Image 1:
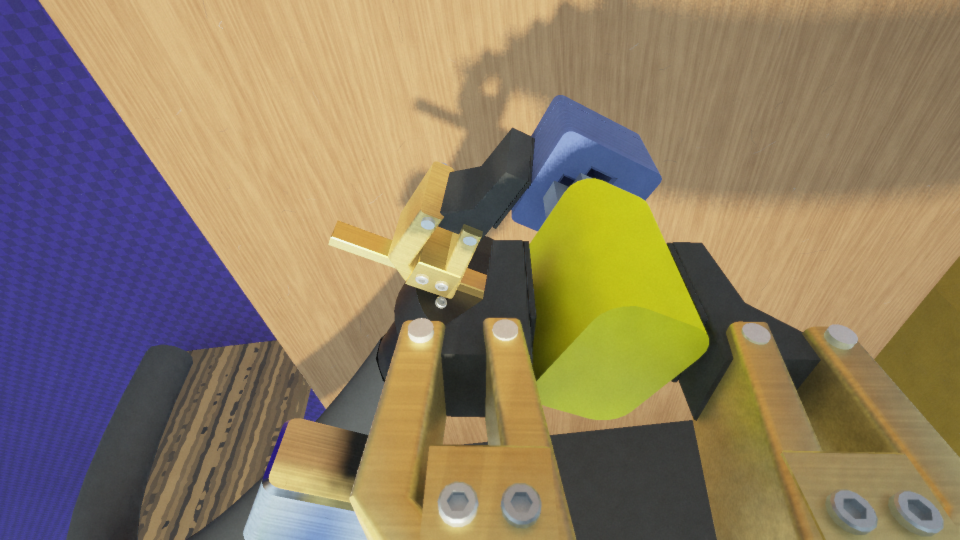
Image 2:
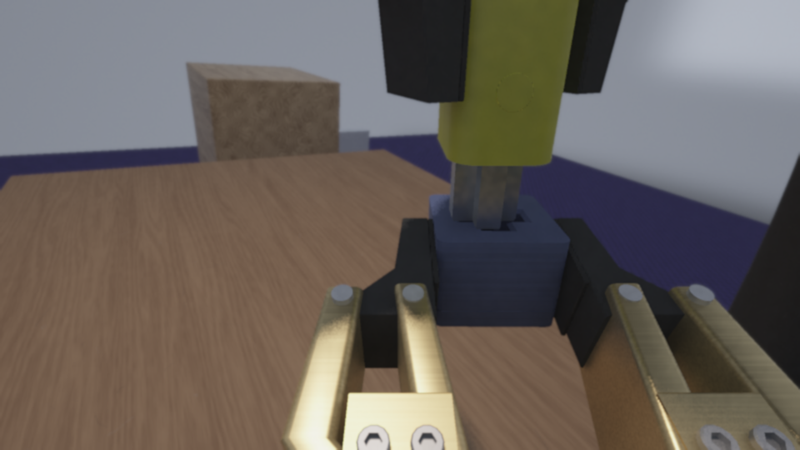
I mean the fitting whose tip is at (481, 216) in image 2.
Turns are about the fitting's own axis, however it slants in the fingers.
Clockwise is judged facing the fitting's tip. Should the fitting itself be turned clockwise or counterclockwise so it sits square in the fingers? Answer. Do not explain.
clockwise

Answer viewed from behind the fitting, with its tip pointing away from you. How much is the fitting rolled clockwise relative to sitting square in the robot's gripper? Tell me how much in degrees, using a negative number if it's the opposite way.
24

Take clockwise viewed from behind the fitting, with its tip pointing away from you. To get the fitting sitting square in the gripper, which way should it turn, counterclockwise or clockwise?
counterclockwise

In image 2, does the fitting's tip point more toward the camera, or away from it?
away
